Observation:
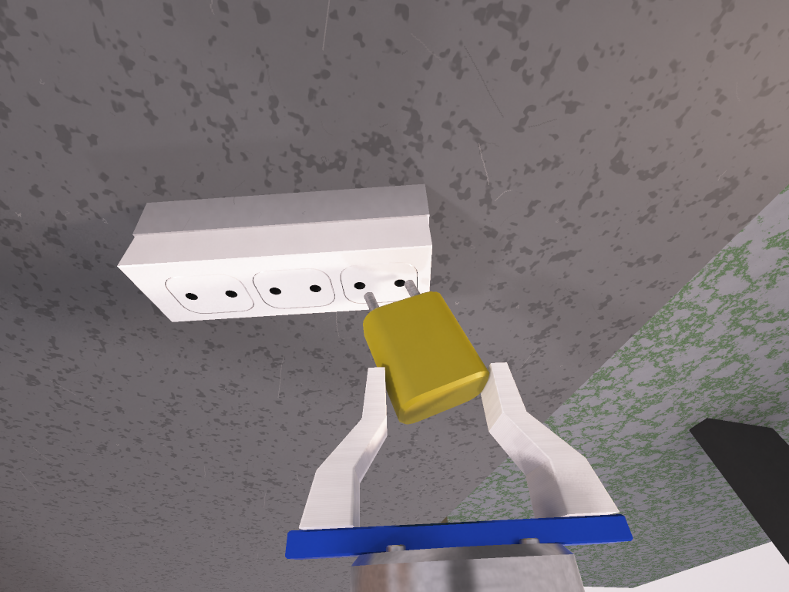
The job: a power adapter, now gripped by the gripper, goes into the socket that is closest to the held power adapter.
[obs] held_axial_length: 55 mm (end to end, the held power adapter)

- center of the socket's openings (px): [379, 284]
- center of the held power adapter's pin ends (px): [388, 288]
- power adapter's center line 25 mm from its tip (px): [411, 333]
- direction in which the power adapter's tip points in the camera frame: [-0.37, -0.73, 0.58]
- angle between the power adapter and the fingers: 19°
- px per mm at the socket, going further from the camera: 1.4
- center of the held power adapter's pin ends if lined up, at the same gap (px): [380, 297]
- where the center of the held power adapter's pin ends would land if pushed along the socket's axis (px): [387, 275]
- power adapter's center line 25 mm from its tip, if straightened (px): [390, 336]

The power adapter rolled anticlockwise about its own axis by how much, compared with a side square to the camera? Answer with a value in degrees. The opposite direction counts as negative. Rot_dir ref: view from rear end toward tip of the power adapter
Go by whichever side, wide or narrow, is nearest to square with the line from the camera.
-16

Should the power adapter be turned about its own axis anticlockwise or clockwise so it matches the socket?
anticlockwise

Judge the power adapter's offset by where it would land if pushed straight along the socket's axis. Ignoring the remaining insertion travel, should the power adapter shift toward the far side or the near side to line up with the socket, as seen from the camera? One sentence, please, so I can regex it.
It should shift toward the far side.

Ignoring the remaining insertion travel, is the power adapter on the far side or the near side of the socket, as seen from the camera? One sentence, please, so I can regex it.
It is on the near side.

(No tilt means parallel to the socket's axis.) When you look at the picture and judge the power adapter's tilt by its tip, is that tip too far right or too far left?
The tip is too far left.

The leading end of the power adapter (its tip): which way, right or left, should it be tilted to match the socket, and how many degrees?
Right, 19°
